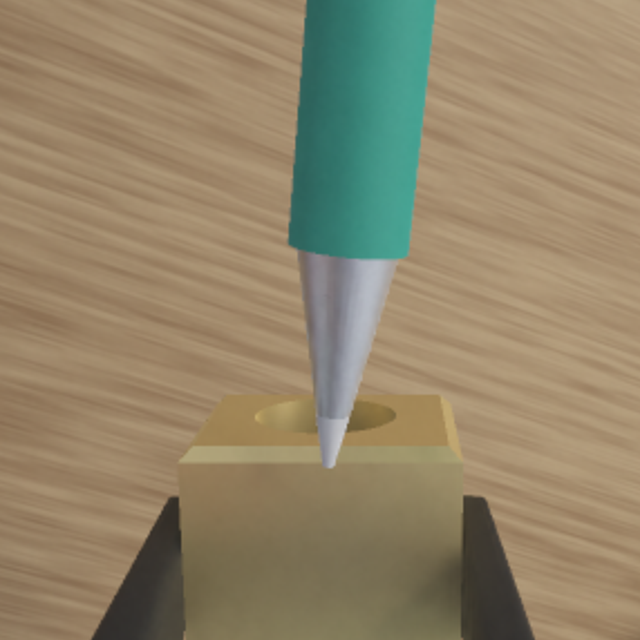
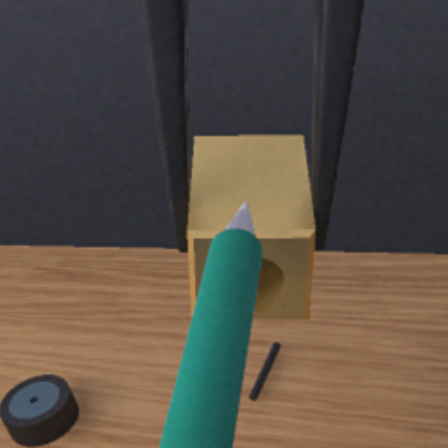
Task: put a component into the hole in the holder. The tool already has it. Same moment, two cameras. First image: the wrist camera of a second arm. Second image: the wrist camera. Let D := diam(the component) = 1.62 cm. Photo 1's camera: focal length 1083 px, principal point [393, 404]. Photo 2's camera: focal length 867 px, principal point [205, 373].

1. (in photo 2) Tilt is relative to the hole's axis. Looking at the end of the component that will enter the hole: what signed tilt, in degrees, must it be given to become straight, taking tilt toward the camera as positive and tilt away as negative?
3°
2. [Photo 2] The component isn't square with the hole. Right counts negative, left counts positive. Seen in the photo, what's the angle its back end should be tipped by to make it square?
-6°
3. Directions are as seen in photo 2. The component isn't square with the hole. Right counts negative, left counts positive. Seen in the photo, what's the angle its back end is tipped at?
6°
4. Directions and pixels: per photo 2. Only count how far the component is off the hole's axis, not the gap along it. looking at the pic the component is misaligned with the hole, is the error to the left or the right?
to the left
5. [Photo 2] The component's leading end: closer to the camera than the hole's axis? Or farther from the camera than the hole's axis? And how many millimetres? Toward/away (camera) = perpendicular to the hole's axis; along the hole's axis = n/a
33.0 mm closer
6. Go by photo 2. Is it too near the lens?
Yes
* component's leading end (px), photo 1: [328, 465]
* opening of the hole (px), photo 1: [325, 415]
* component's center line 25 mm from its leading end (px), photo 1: [344, 292]
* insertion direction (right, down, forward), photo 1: [0.00, 0.97, 0.24]
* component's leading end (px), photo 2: [245, 204]
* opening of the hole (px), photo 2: [252, 285]
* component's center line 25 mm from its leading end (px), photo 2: [238, 242]
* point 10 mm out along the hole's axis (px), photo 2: [252, 301]
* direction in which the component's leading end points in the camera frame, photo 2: [0.13, -0.61, 0.78]
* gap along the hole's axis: 1.0 mm
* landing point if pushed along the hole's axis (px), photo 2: [245, 203]
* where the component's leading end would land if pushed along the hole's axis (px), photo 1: [328, 472]
